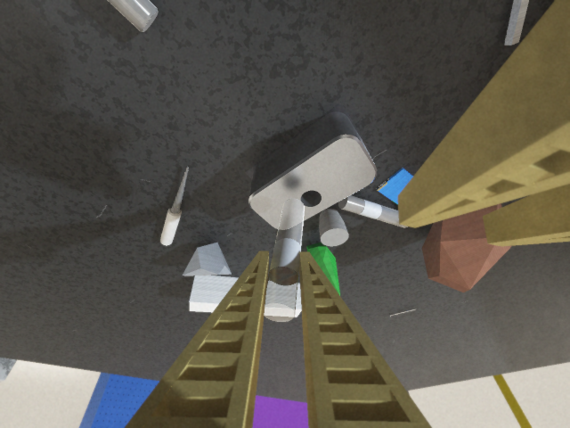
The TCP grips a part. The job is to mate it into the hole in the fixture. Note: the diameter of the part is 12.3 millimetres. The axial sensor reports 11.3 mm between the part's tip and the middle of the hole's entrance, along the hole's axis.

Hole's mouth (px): (311, 198)
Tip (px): (293, 206)
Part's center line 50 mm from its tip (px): (283, 278)
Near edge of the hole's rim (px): (310, 190)
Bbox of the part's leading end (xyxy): [284, 198, 303, 214]
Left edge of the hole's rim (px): (300, 199)
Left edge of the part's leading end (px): (284, 206)
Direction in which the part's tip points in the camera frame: [0.12, -0.61, 0.78]
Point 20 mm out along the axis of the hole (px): (314, 221)
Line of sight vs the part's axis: 37°
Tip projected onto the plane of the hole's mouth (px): (293, 194)
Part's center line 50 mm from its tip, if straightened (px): (298, 284)
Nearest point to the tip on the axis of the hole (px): (312, 211)
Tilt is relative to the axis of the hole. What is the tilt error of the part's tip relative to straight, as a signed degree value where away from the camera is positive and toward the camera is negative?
+5°
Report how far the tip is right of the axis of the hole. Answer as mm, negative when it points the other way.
-10
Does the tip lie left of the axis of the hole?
Yes
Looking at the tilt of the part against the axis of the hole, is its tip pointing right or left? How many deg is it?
Right, 7°
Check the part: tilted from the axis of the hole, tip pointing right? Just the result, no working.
Yes
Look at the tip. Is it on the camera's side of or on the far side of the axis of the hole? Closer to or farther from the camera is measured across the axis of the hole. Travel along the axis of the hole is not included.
Camera's side
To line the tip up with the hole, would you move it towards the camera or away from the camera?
Away
